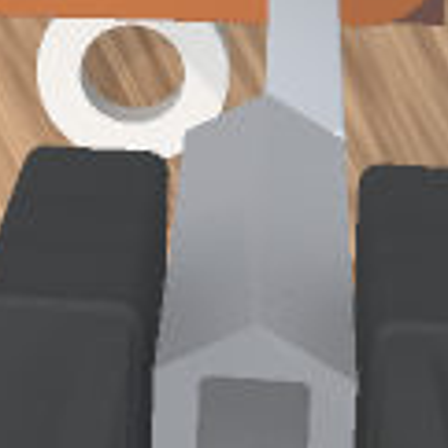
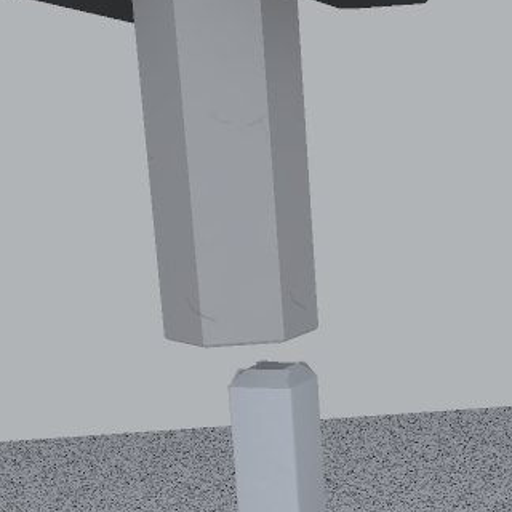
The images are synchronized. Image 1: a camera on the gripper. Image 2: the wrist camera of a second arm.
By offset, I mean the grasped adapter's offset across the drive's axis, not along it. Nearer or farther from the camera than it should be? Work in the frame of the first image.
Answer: nearer

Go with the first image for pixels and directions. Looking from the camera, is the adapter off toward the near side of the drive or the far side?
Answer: Near side

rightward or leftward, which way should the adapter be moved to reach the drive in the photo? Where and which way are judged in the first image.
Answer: rightward

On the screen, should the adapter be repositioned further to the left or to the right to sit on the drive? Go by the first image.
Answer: It should be repositioned further to the right.
